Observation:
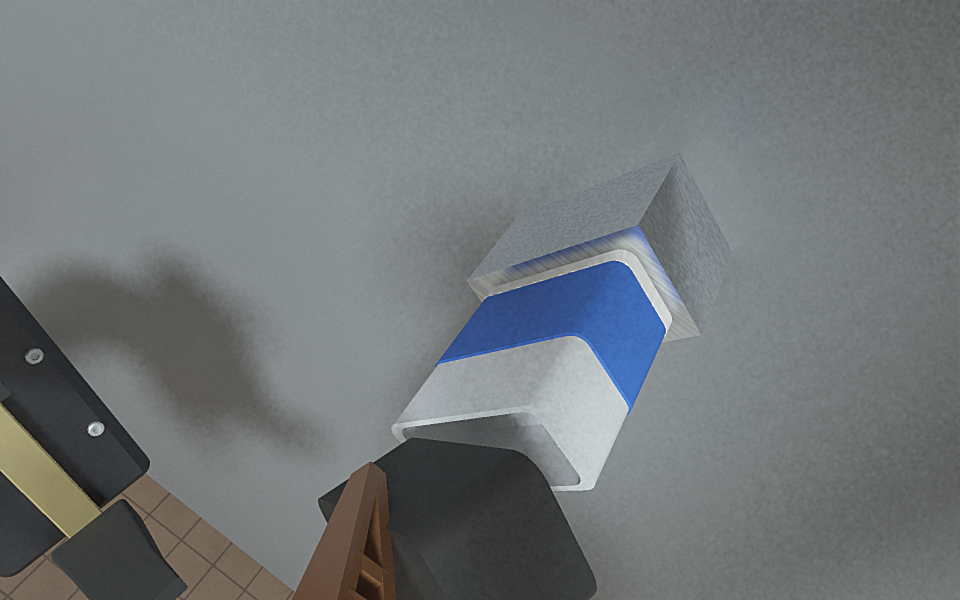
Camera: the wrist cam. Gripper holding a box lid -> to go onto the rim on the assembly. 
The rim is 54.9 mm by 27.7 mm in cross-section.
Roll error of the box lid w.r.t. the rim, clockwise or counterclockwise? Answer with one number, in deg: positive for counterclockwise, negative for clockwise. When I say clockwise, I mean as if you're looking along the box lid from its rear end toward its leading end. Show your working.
Across its leading end, its midline runs from (457, 441) to (521, 568)
Matched to the rim, that would run from (460, 442) to (518, 566)
So it's rolled about 5° counterclockwise
=> 5
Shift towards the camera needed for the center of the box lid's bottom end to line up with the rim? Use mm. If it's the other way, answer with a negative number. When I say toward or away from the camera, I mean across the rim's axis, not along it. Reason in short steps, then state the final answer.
Leading end at (490, 505), rim at (485, 454)
Gap along the axis ≈ 18.8 mm
Pushed straight on, it lands at (525, 443)
Its miss has a component of 31.0 px closer to the camera
Scale that way ≈ 2.21 px/mm
Offset = 31.0 / 2.21 = 14.0 mm
=> -14.0
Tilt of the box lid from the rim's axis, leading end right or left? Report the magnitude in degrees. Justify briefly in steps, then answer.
Leading end at (490, 505)
20 mm back along its center line: (416, 562)
If it were straight, that would be at (445, 584)
The difference has a component of 36.2 px left
At about 4.98 px/mm, that's 36.2 / 4.98 = 7.3 mm
Its rear end leans asin(7.3 / 20) = 21° that way, so its leading end points right
=> Right, 21°
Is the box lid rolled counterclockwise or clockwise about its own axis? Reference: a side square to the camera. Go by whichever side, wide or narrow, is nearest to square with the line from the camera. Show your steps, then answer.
Across its leading end, its midline runs from (457, 441) to (521, 568)
Square to the camera, that would run from (446, 445) to (535, 569)
So it's rolled about 24° clockwise
=> Clockwise
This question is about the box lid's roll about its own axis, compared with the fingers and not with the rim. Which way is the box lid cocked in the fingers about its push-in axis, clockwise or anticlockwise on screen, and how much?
anticlockwise, 11°
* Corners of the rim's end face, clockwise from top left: (385, 425), (540, 403), (601, 489), (442, 494)
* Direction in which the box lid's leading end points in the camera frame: [0.76, -0.44, 0.48]
